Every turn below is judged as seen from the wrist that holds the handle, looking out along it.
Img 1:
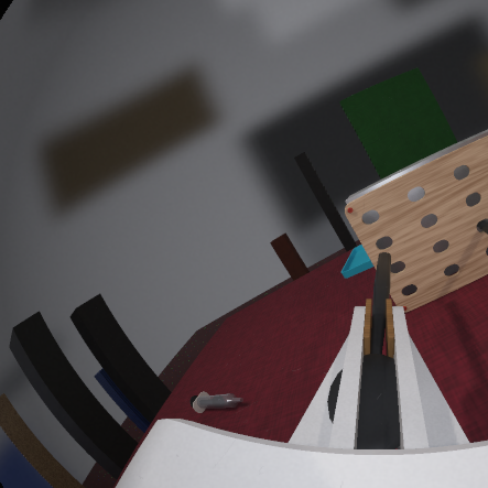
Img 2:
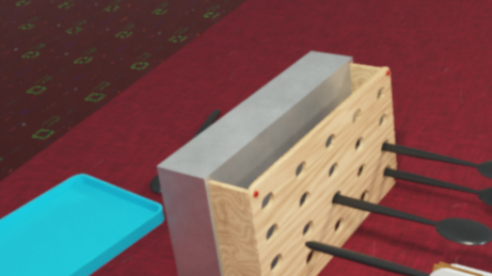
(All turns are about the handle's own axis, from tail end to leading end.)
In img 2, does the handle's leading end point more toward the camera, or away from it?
Away
